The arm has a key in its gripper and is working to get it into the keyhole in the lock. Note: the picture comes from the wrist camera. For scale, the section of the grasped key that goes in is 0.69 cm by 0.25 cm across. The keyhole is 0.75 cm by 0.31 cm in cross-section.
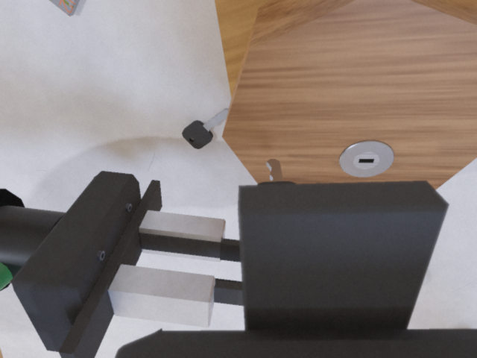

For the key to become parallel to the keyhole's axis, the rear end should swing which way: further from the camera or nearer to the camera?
Further

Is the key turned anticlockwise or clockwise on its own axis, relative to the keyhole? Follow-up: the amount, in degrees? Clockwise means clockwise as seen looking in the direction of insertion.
Clockwise, 3°

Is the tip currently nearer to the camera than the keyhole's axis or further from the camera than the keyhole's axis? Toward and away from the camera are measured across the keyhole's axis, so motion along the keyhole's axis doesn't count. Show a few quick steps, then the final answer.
Tip at (272, 160), keyhole at (366, 160)
Gap along the axis ≈ 6.8 mm
Pushed straight in, it lands at (273, 151)
Its miss has a component of 13.5 px nearer to the camera
Scale that way ≈ 1.32 px/mm
Offset = 13.5 / 1.32 = 10.2 mm
So: Nearer

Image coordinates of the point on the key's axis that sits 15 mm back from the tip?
(274, 174)

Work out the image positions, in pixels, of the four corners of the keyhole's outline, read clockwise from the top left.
(359, 158), (374, 158), (373, 162), (358, 162)

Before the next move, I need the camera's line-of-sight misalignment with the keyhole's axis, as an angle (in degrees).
47°

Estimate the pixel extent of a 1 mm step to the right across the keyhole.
2.0

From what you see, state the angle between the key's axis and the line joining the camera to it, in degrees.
27°

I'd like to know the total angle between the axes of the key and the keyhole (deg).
21°
